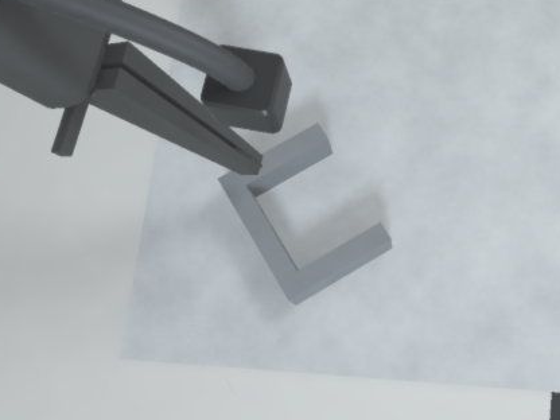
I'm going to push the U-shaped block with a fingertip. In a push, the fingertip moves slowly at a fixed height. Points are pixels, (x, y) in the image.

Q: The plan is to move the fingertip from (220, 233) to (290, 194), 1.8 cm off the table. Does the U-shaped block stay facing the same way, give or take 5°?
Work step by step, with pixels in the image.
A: In the image, it goes mostly right.
The center of mass is at (294, 221).
The push's line passes above the center of mass.
Pushing right, above the center of mass, turns it clockwise.
Answer: No.
